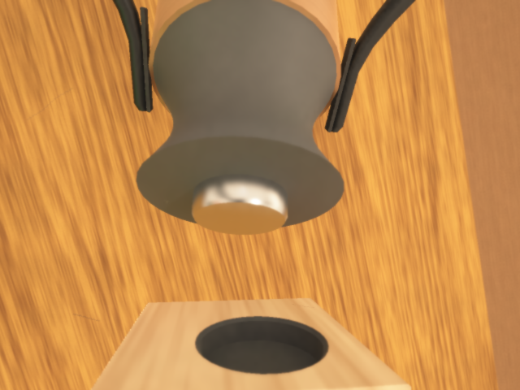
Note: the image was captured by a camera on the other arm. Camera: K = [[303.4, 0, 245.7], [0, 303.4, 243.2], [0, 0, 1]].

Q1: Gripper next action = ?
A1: Swing the held component's tail end 23 deg nearer to the camera, pivoting on its tip. Move the held component 5.8 mm to the right and 12.6 mm nearer to the camera. Then slide it straight in.
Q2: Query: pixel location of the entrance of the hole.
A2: (261, 339)
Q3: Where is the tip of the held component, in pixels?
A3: (239, 220)
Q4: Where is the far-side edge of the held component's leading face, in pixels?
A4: (240, 234)
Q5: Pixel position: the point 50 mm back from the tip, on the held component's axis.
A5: (245, 74)
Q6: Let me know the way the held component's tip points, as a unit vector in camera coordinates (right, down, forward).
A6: [-0.03, 0.96, -0.28]
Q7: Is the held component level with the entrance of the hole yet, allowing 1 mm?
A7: No
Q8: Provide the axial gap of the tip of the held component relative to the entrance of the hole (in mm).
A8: 28.1 mm
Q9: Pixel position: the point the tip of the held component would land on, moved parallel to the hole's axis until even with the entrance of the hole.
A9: (239, 320)
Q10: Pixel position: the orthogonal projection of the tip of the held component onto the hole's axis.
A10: (262, 223)
